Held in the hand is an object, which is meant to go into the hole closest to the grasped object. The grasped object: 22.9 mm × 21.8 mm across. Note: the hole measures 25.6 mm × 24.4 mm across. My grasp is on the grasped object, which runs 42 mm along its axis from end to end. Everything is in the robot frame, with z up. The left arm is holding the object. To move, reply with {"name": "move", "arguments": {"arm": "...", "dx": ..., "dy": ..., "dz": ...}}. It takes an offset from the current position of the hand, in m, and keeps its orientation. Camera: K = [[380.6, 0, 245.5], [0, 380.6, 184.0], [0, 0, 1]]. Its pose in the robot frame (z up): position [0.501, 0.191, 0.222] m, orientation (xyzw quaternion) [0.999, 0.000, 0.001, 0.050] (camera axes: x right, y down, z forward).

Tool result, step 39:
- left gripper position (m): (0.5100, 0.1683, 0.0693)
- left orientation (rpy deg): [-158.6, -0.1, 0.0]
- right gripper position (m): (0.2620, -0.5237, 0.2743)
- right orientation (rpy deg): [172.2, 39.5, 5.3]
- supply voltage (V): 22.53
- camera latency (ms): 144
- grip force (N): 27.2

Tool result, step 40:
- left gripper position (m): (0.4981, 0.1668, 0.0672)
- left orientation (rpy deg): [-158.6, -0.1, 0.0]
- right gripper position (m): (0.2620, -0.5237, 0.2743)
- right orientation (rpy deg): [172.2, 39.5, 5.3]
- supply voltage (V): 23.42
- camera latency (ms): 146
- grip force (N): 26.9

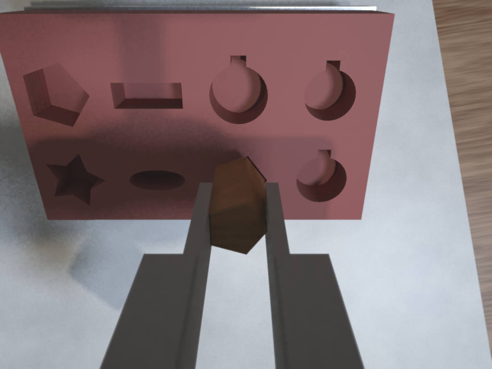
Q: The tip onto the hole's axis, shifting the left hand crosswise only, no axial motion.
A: {"name": "move", "arguments": {"arm": "left", "dx": 0.0004, "dy": -0.0044, "dz": -0.0017}}
